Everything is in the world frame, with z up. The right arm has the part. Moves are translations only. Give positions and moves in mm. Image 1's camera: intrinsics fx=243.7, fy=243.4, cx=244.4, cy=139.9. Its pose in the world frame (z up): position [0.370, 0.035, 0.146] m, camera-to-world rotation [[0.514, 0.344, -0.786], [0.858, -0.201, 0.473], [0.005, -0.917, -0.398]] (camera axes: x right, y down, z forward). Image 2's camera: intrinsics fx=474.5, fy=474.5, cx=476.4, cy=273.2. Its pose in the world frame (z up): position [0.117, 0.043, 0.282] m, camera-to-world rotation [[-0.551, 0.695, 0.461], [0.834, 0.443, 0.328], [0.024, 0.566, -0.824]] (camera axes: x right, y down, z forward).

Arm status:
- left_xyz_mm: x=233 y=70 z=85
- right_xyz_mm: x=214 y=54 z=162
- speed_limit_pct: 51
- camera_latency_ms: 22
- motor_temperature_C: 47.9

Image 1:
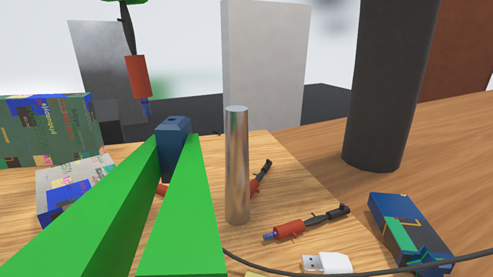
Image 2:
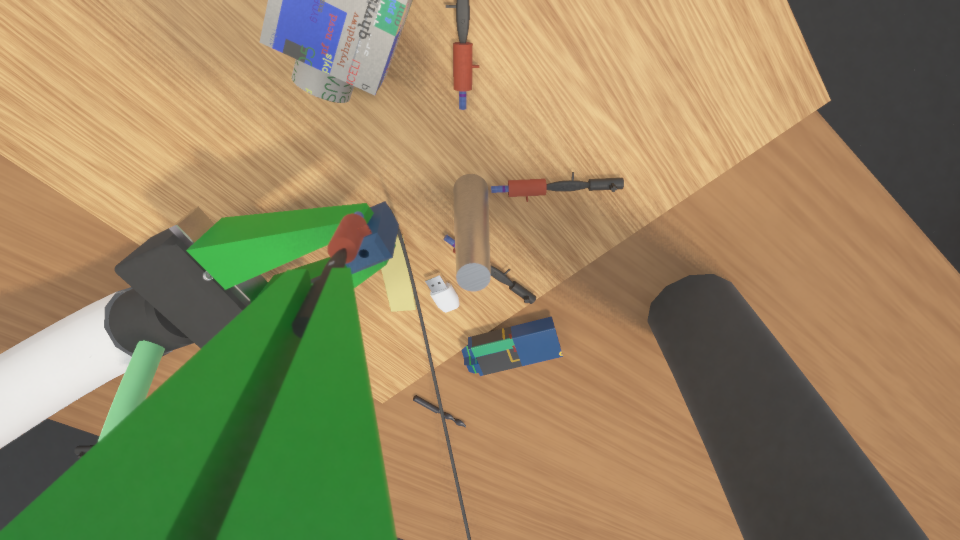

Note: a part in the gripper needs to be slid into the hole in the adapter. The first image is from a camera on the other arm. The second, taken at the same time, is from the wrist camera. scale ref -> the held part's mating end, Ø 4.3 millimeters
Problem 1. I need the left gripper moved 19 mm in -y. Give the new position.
x=233 y=51 z=85

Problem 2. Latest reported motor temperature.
47.9 C
